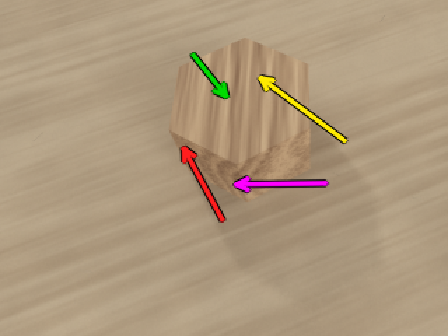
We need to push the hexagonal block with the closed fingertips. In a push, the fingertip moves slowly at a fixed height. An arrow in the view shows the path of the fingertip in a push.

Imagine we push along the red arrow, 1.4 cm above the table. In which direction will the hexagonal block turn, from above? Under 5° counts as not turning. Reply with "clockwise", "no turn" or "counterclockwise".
clockwise
